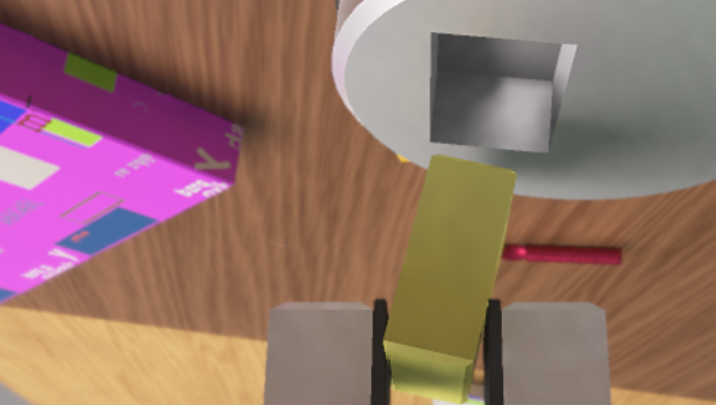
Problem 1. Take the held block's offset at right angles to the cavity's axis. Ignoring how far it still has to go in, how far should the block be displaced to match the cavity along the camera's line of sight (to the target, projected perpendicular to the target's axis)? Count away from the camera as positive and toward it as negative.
-13.8 mm

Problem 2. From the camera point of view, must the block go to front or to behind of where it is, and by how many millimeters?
To front, 13.8 mm

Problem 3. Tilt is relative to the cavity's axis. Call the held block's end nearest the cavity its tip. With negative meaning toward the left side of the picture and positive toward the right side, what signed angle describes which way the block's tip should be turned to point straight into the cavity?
-7.8°

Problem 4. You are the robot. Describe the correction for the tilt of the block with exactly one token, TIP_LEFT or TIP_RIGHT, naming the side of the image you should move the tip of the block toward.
TIP_LEFT

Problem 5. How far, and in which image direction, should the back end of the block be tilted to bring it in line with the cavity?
7.8° to the right

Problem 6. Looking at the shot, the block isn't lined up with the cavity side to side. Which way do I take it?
Right

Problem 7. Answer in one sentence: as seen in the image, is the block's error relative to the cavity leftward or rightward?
Its error is leftward.
